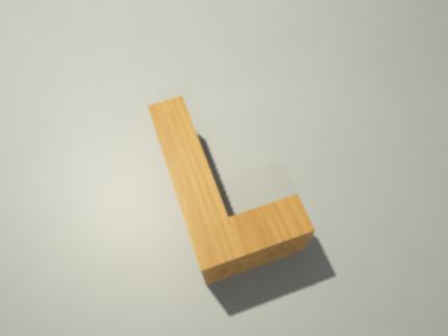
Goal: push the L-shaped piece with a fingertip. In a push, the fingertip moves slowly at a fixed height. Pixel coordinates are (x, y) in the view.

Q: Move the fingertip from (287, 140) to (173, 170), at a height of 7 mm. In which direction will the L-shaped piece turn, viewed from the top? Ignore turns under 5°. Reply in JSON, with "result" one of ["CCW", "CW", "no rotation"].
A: {"result": "CCW"}
